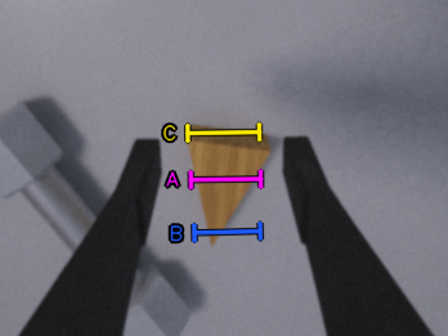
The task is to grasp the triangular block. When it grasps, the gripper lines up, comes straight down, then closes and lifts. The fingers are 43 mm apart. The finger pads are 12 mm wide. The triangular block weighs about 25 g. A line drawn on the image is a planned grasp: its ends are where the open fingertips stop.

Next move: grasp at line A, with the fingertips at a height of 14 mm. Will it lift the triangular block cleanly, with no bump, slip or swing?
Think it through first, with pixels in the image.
Open fingertips: [190, 179] and [260, 178]
Way in: clear.
The fingers overlap it by 10 mm from their tips.
Width at the pads: 34 mm
Once gripped, the pads press on it about 20° from head-on.
Weight: about 25 g
Center of mass: [222, 171], 4 mm horizontally from the middle of where it's gripped
The pads can hold that.
Answer: Yes
